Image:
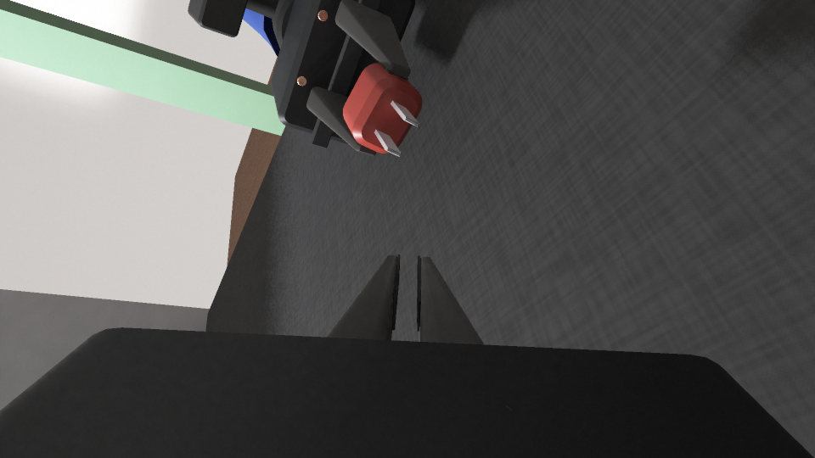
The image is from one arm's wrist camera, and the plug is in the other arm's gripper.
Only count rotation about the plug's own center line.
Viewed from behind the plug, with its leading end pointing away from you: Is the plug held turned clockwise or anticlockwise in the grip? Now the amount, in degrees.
anticlockwise, 8°
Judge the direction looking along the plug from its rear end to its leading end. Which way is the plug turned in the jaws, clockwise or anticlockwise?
anticlockwise
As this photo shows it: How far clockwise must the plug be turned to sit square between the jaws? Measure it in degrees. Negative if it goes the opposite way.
-8
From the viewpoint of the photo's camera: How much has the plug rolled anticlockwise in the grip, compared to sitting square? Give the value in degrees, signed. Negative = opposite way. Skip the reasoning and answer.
-8
